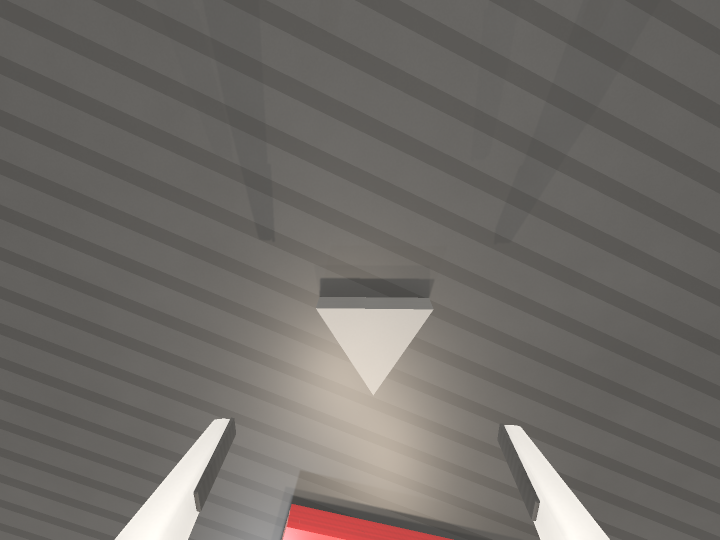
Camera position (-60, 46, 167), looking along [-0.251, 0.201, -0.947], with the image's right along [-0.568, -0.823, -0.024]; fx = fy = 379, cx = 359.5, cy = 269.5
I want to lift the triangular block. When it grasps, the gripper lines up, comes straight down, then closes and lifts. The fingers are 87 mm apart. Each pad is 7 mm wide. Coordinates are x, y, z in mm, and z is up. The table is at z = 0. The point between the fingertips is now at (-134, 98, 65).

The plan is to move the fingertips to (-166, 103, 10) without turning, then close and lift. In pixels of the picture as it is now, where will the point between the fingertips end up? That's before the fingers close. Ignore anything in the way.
(395, 397)

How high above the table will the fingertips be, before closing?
10 mm

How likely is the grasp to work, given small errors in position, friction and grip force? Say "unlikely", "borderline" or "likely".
unlikely
